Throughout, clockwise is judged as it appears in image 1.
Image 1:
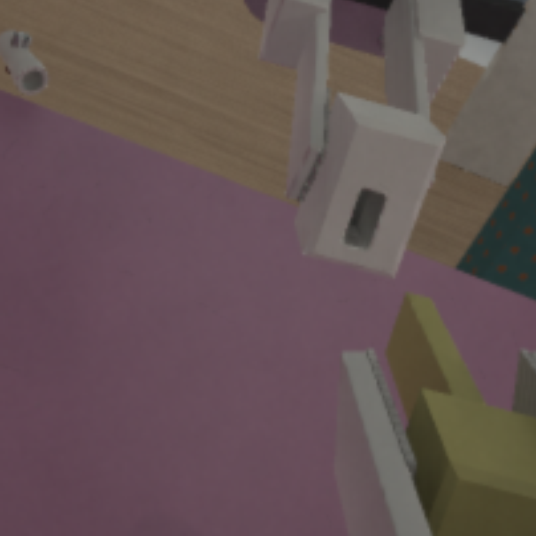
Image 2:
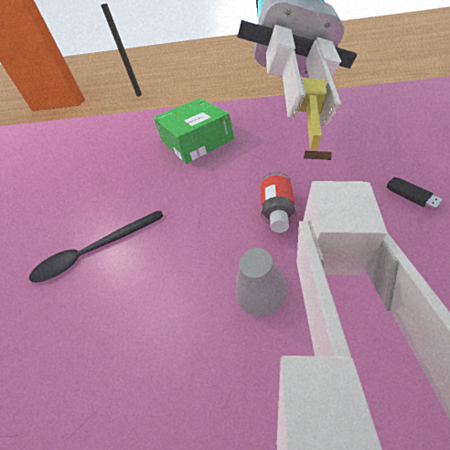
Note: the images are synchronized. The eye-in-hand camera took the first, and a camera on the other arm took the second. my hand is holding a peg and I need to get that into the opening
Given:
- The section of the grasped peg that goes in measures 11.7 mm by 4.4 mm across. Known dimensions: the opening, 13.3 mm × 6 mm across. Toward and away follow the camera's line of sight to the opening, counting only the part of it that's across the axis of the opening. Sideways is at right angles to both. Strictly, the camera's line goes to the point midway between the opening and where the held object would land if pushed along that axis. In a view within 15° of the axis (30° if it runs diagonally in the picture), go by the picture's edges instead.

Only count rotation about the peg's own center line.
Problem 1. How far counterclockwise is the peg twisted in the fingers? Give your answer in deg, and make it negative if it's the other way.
-14

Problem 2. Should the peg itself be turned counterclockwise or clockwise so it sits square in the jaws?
Counterclockwise
